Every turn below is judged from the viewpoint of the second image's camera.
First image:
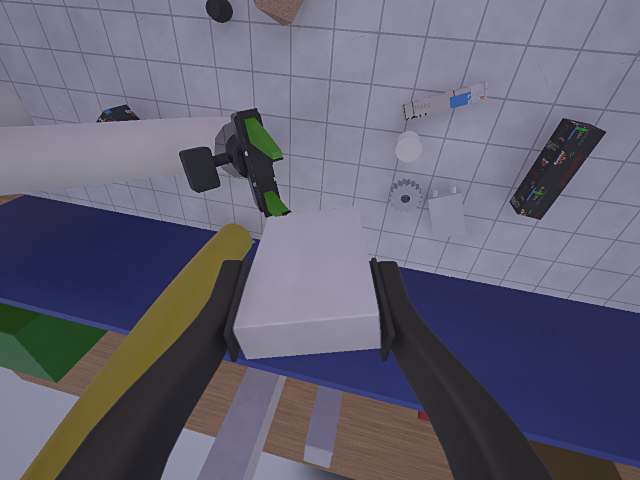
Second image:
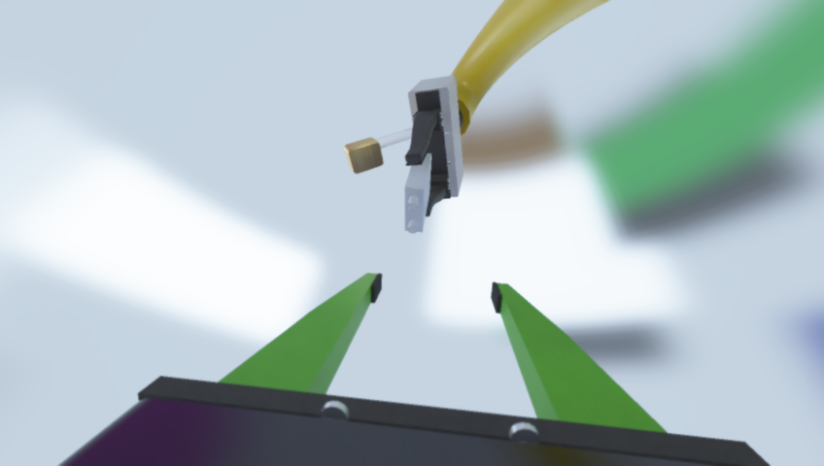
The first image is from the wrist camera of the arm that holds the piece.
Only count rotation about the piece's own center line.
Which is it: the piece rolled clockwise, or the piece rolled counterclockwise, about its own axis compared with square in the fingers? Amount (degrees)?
Clockwise, 10.5 deg
